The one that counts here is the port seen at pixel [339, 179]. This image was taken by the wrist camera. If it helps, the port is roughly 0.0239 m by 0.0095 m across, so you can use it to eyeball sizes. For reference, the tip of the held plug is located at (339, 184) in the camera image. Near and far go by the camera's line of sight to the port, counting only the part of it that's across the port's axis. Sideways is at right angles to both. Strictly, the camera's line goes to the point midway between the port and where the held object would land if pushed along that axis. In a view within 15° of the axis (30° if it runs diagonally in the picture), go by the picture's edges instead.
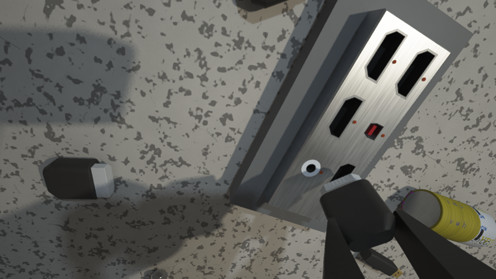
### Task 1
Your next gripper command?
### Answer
Tilt the held plug's back end 7° to the right and 3° nearer to the camera, pivoting on its tip. Turn it 35° anticlockwise, as seen from its back end. Shift the held plug 2 mm to the right and 8 mm further from the camera. Then slide it straight in.
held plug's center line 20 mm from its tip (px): (354, 210)
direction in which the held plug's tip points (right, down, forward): [-0.04, -0.51, 0.86]
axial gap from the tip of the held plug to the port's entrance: 12 mm
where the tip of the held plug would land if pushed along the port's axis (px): (330, 173)
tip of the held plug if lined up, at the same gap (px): (348, 190)
